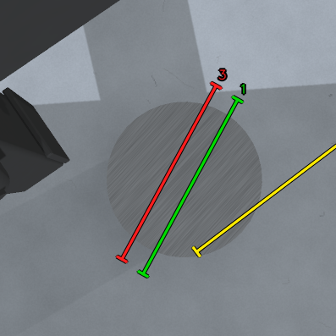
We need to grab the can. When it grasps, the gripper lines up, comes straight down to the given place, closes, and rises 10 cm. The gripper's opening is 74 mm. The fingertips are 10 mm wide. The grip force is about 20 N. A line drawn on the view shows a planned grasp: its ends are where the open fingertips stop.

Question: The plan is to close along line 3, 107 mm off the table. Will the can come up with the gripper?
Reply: Yes.
